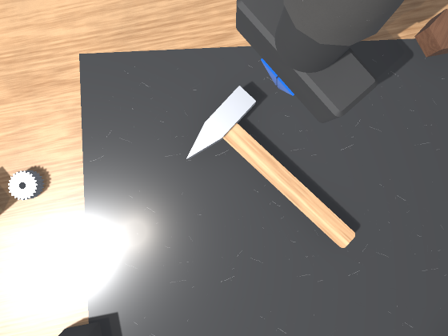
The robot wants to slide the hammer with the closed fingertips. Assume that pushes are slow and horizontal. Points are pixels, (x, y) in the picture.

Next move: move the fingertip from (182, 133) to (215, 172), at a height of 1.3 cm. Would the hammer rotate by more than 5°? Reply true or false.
true
